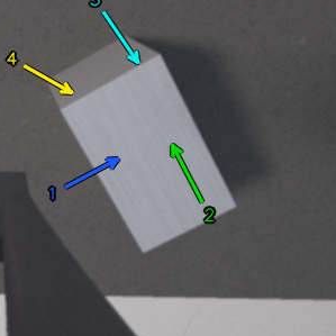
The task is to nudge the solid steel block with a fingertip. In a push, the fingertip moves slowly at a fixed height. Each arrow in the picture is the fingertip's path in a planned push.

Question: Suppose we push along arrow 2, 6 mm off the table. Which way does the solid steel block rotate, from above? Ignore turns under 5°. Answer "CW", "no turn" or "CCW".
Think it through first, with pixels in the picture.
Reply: The push goes from [201, 201] to [172, 145].
In the picture, it goes mostly up.
The center of mass is at [133, 138]. Projected to the push's height, it's at [122, 123].
The push's line passes right of the center of mass.
Pushing up, right of the center of mass, turns it counterclockwise.
Answer: CCW
